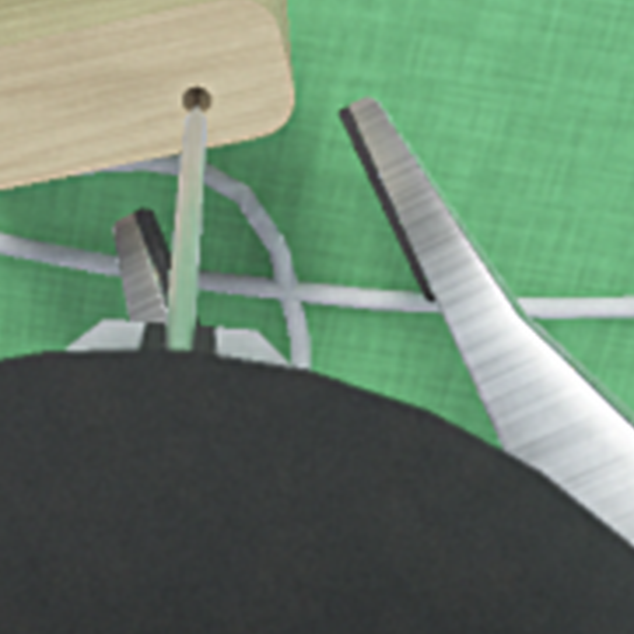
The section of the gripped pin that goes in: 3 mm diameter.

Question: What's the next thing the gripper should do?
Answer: It's lined up and straight, so push it straight in.
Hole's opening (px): [197, 100]
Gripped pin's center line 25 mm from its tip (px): [189, 201]
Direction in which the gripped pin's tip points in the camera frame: [0.02, -0.37, 0.93]
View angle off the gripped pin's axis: 26 deg
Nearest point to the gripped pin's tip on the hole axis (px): [196, 106]
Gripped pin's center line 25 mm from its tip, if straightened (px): [189, 201]
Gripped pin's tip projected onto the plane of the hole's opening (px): [197, 100]
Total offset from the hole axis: 0 mm
